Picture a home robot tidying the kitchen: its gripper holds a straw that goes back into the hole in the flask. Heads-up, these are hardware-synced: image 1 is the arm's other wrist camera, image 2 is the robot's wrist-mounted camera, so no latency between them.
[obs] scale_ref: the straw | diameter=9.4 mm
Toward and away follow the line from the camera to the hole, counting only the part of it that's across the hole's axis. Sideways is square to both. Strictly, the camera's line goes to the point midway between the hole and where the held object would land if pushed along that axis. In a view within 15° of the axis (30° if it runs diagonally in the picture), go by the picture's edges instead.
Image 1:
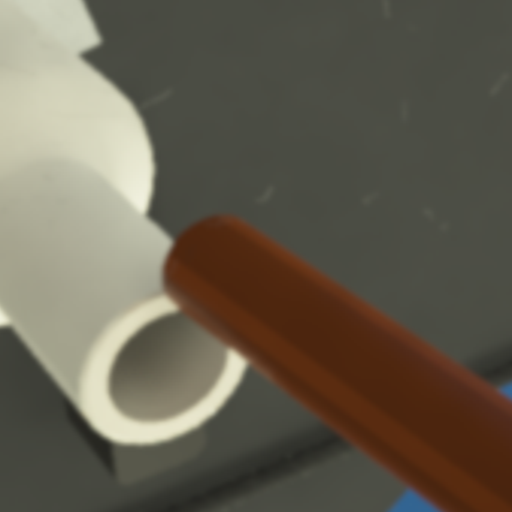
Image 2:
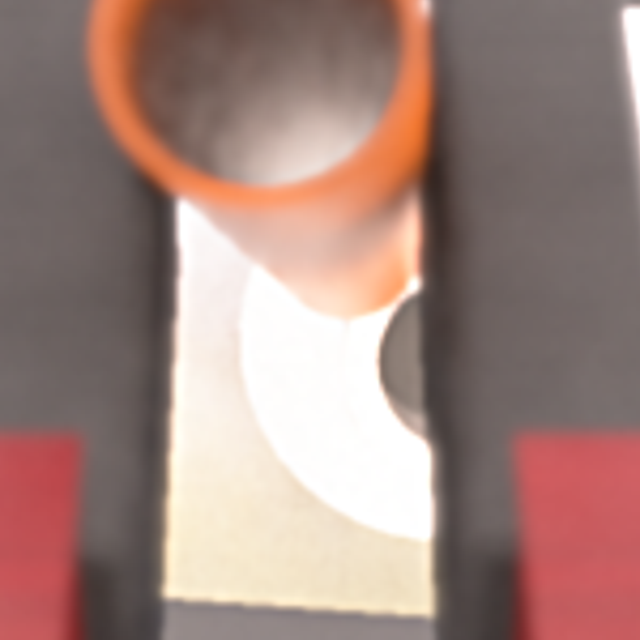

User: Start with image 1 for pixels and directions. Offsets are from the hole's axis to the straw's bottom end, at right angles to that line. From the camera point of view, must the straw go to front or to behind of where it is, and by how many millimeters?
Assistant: To behind, 5.9 mm
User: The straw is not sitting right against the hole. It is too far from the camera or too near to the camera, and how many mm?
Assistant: Too near to the camera, by 5.9 mm.
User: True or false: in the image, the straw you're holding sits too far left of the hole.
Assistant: False
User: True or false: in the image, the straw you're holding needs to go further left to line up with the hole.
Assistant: True
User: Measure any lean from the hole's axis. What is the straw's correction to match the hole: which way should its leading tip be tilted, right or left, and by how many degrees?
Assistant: Right, 4 degrees
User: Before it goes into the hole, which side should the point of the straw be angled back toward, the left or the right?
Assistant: It should be angled back toward the right.
